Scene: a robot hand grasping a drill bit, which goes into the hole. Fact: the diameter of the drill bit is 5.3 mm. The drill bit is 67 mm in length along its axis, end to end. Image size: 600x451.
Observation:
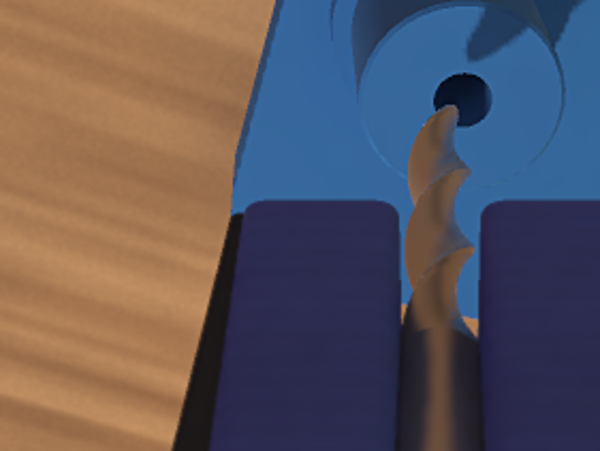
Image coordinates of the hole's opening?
(462, 100)
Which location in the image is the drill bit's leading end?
(439, 129)
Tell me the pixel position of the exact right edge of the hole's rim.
(491, 93)
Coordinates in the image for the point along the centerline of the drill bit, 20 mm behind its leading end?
(439, 237)
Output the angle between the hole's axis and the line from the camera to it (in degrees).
24°
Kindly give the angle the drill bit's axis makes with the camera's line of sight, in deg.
24°
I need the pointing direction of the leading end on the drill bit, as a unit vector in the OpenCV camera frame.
[0.00, -0.40, 0.92]
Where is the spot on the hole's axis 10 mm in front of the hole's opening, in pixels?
(475, 146)
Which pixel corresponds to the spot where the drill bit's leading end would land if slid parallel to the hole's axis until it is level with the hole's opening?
(430, 88)
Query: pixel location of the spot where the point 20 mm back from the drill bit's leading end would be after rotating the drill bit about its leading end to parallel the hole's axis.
(464, 240)
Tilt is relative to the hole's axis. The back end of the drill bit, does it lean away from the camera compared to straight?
No
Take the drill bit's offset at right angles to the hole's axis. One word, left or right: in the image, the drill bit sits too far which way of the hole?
left
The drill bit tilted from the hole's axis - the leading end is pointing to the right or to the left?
Right
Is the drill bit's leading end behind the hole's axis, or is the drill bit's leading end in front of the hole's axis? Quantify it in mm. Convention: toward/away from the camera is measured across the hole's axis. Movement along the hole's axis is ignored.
In front, 2 mm
